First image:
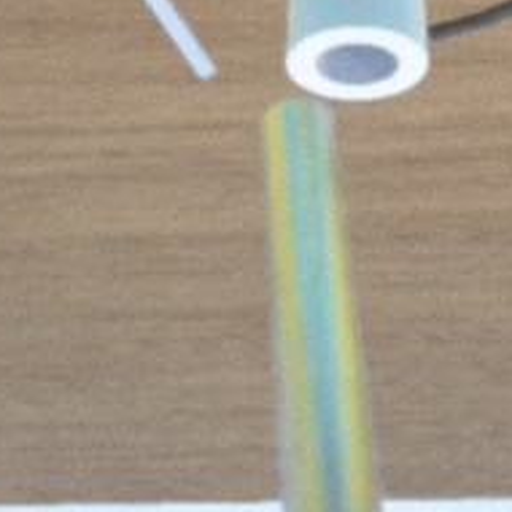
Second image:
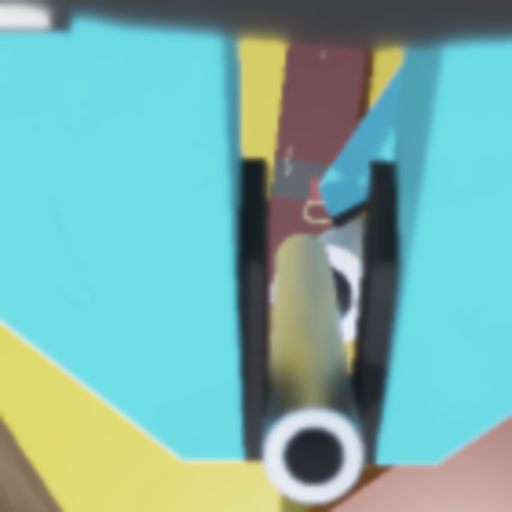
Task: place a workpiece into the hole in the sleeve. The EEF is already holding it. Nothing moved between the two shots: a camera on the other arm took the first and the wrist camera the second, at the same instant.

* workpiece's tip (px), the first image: [297, 122]
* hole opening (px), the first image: [356, 64]
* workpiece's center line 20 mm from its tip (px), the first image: [313, 299]
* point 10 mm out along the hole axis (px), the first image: [357, 149]
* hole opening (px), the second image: [322, 295]
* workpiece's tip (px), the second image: [303, 260]
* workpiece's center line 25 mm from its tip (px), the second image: [304, 289]
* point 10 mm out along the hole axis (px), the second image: [305, 308]
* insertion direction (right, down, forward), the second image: [0.25, -0.23, 0.94]
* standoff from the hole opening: 8 mm
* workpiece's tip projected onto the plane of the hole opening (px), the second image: [316, 250]
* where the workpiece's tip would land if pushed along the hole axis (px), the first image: [299, 53]
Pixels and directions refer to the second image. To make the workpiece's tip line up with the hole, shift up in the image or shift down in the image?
down
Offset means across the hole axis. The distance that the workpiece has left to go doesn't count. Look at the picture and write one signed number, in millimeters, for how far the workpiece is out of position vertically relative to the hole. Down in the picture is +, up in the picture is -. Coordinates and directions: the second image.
-7 mm
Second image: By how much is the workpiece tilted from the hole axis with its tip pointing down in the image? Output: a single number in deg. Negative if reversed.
1
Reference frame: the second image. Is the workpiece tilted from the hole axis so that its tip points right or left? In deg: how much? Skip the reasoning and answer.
15 deg left
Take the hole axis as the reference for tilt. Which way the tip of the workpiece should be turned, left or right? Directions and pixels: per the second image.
It should be turned to the right.
